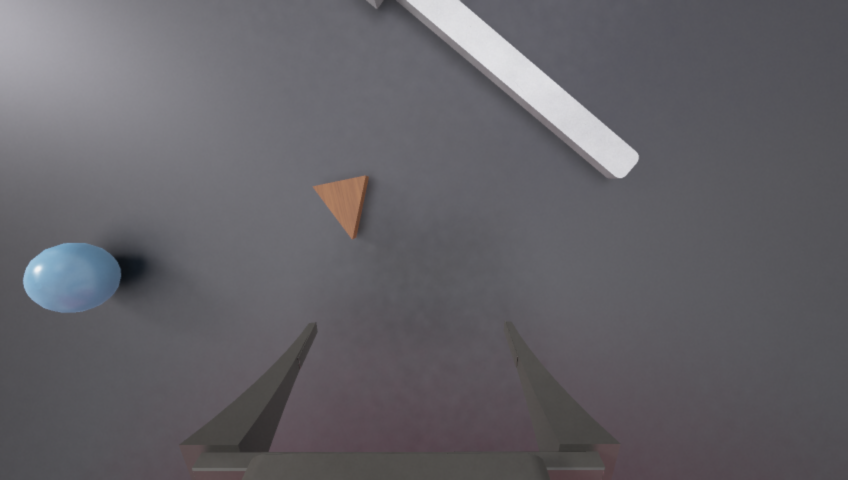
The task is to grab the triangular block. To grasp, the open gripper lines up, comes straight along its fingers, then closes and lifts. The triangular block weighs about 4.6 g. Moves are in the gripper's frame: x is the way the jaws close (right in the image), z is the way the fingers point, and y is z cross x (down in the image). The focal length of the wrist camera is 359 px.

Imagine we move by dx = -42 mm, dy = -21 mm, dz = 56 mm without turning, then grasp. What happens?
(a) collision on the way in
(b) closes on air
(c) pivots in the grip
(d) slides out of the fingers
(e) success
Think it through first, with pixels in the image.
Open fingertips: (274, 249) and (424, 247)
Their height above the table: 4 mm
Way in: clear.
Between the pads: nothing. They close 4 mm to the side of it.
Answer: b

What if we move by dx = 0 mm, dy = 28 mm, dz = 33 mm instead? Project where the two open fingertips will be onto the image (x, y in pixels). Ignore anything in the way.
(337, 332) and (490, 331)
